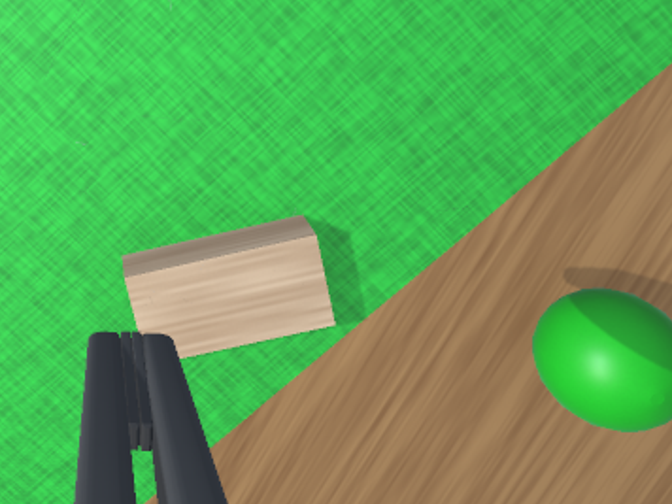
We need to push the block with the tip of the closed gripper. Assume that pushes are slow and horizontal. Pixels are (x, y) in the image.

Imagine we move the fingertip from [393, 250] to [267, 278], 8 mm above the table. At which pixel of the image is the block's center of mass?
[225, 289]

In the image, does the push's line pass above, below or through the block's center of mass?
Through it

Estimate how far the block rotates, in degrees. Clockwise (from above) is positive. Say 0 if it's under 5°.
0
